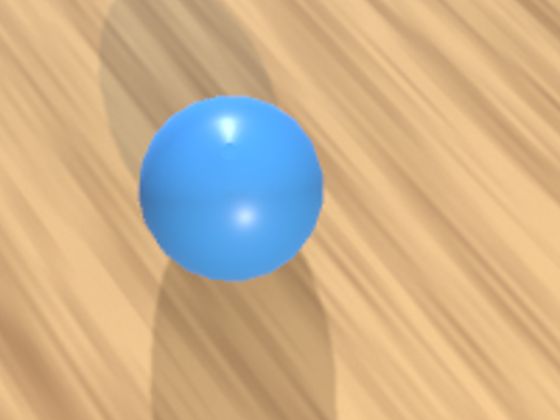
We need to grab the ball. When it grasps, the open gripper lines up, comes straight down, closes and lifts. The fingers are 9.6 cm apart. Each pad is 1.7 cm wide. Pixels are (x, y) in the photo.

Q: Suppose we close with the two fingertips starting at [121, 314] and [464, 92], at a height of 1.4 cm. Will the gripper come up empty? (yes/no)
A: no
